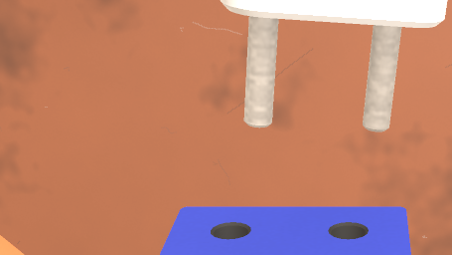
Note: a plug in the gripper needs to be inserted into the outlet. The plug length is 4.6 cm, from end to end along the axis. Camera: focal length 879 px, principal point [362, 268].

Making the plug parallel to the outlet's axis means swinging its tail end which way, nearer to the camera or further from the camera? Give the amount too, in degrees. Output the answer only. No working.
0.8° nearer
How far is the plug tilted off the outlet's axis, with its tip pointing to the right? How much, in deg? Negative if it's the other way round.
-6.2
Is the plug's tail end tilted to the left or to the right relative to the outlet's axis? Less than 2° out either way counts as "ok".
right
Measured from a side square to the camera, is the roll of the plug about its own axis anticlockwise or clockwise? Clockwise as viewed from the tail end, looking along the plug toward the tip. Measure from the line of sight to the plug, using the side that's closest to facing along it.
anticlockwise
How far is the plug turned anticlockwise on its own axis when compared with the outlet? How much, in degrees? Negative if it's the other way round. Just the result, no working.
12.7
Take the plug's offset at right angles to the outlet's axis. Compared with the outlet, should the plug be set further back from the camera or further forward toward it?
Further forward
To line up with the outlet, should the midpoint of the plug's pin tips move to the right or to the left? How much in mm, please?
5.0 mm left
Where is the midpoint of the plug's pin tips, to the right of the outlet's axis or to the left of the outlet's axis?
right
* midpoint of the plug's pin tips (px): [317, 126]
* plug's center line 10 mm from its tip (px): [323, 63]
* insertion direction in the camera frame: [0.00, 0.89, 0.46]
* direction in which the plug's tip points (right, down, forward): [-0.11, 0.89, 0.44]
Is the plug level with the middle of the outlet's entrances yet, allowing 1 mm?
no
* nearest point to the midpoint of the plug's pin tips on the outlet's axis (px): [285, 137]
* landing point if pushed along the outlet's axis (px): [319, 217]
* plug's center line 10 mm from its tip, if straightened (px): [316, 63]
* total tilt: 6.3°
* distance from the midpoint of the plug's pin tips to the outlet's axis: 7.1 mm
